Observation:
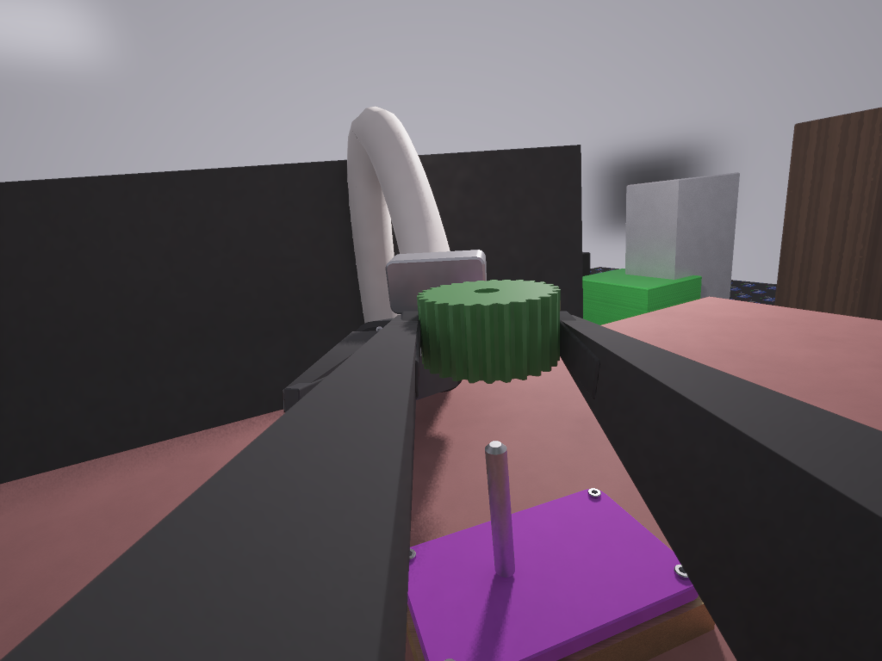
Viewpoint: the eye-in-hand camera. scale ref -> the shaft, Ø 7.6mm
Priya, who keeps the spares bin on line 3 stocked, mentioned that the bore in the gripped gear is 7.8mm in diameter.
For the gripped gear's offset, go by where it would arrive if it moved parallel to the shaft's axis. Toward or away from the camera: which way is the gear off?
Toward the camera
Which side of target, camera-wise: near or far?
Near.
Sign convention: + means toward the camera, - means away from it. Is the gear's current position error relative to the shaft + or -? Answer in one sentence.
The error is +.
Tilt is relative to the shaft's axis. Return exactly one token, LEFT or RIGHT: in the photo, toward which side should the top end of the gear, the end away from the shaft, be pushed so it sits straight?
LEFT
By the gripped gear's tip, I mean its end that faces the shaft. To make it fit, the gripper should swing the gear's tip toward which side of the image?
Right
